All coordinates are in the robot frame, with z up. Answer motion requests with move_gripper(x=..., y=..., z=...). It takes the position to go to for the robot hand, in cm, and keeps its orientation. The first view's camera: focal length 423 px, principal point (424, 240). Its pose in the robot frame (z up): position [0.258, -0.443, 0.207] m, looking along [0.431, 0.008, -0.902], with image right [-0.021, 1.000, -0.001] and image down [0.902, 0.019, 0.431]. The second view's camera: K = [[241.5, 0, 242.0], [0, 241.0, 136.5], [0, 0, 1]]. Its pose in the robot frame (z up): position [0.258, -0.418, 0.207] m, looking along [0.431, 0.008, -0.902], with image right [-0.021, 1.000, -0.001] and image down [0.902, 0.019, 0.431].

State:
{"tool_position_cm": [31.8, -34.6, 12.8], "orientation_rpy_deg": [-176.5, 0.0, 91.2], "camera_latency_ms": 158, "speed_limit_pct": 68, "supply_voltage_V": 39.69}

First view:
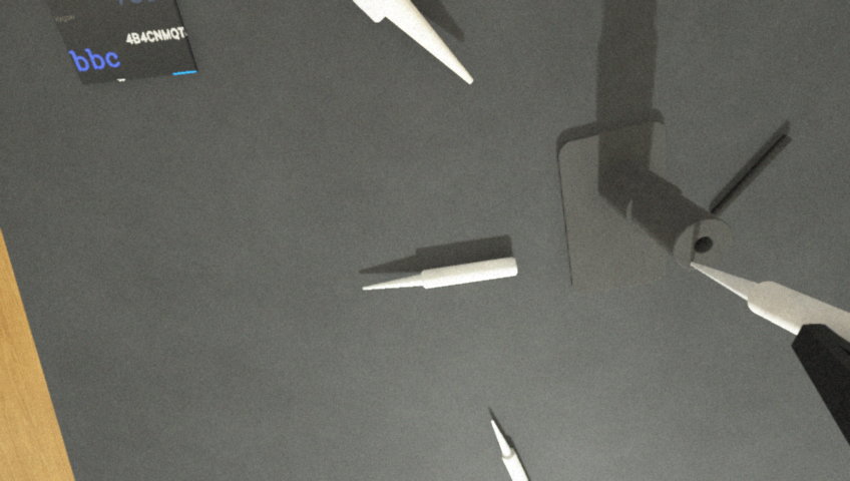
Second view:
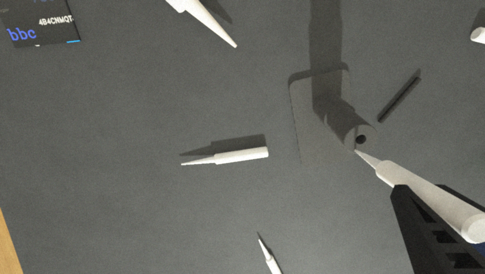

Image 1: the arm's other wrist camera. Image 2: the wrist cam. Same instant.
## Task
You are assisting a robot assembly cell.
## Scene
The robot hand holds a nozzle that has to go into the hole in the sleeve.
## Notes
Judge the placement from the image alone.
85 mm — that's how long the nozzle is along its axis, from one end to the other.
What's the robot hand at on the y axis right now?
-34.6 cm

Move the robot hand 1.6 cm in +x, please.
move_gripper(x=33.4, y=-34.6, z=12.8)
